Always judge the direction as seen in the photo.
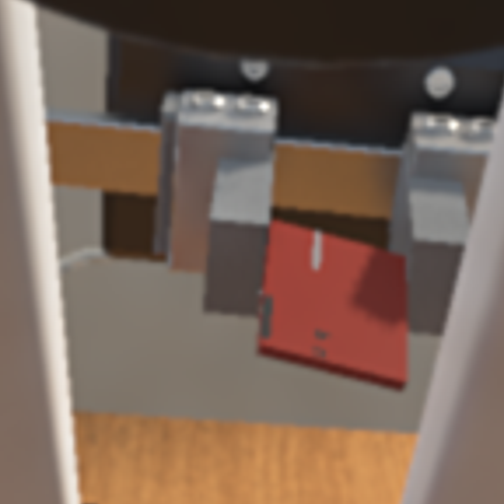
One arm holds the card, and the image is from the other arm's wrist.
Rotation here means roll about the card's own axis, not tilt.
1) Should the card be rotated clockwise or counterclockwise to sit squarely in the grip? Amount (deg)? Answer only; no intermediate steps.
11° counterclockwise
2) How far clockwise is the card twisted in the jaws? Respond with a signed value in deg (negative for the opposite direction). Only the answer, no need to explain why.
+11
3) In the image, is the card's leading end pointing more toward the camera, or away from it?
toward
